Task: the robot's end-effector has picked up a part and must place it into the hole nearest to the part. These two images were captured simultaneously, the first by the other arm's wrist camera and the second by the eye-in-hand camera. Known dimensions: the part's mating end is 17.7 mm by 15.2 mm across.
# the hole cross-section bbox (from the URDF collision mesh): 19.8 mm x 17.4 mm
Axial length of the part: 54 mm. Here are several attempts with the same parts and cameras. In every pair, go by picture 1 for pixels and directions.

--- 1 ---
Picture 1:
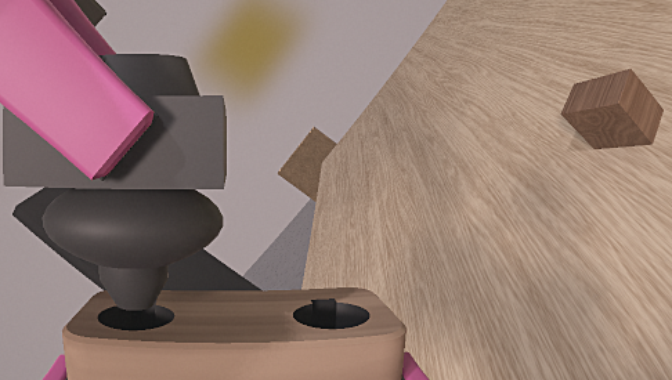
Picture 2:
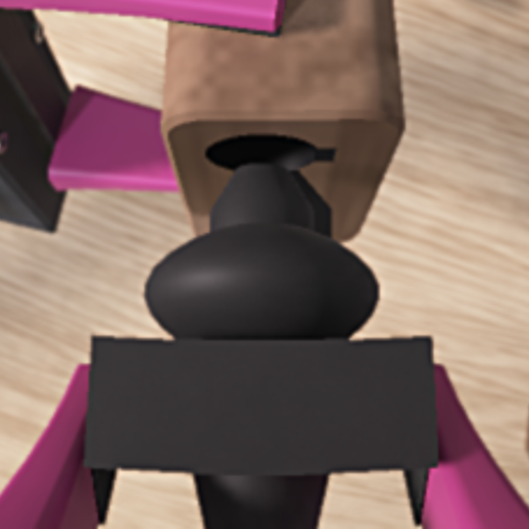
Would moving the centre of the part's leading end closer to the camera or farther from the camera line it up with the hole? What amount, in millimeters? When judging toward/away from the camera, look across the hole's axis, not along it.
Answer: 0.0 mm
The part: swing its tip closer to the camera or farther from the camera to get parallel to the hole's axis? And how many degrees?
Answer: 0 deg
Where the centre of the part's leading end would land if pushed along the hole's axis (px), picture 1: [135, 316]
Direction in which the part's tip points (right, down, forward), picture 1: [0.01, 1.00, -0.03]
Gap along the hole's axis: 2.9 mm

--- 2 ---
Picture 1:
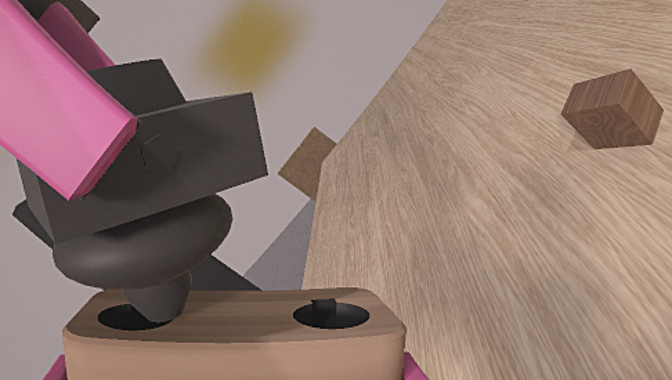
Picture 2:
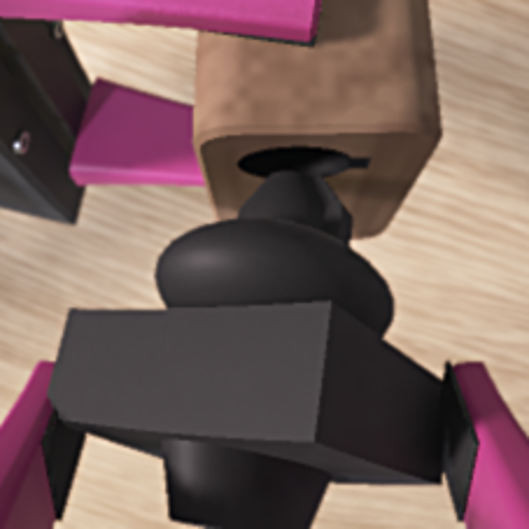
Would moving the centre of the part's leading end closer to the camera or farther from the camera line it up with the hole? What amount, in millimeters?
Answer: Farther, 1.5 mm
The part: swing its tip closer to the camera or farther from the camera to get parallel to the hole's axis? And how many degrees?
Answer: Closer, 6 deg
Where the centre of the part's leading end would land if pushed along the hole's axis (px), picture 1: [165, 317]
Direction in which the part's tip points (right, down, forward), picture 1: [0.20, 0.97, 0.11]
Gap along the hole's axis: 1.1 mm
